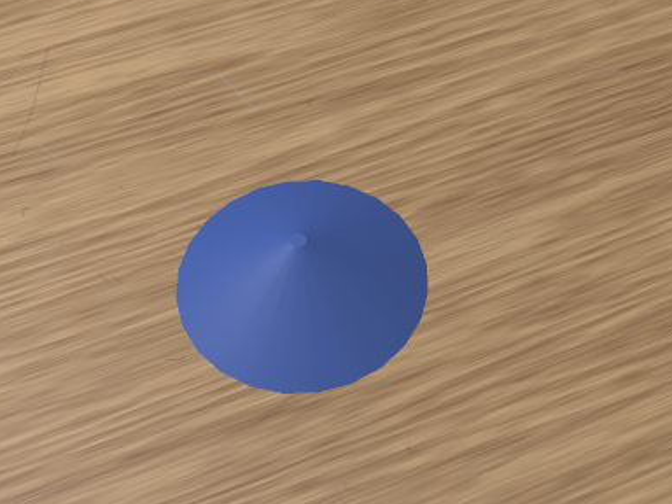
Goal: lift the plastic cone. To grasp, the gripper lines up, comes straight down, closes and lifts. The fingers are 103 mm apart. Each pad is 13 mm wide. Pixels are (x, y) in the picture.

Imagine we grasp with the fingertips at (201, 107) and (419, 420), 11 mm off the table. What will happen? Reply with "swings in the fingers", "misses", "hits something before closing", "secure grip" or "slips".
slips
